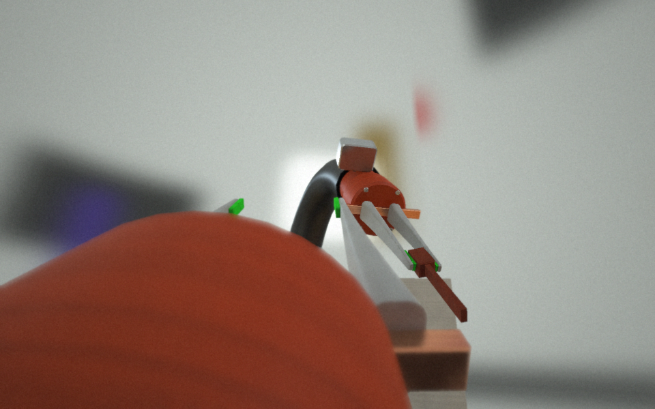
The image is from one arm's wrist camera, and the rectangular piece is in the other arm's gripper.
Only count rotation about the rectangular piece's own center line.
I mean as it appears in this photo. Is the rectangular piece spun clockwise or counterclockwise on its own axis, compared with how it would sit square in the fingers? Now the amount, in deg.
counterclockwise, 16 degrees
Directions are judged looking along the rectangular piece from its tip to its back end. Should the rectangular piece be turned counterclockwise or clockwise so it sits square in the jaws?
clockwise
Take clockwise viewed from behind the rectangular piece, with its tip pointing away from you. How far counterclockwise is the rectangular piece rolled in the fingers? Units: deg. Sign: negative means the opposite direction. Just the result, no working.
-16
